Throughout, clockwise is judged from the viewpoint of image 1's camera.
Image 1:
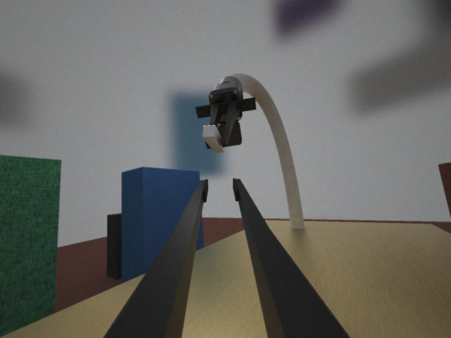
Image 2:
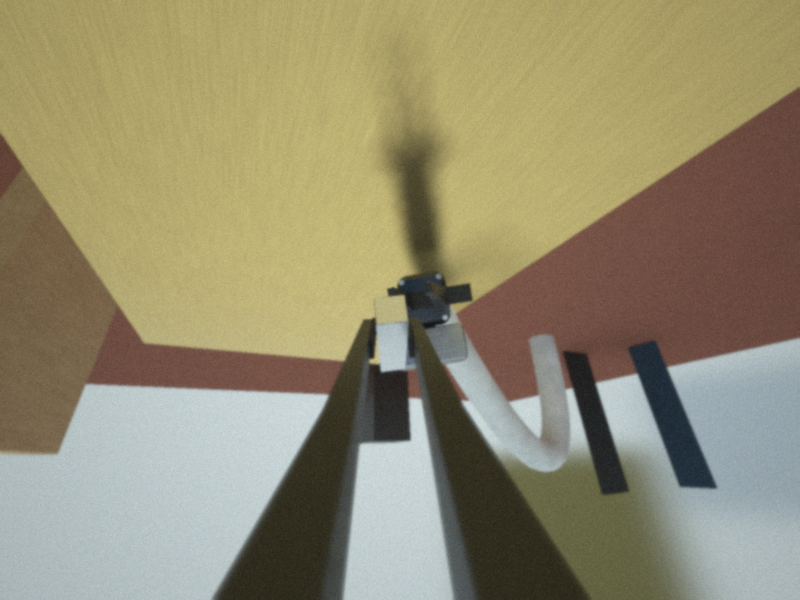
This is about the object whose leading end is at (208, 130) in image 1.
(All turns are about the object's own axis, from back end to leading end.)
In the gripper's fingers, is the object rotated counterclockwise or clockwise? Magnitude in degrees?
5.1° clockwise
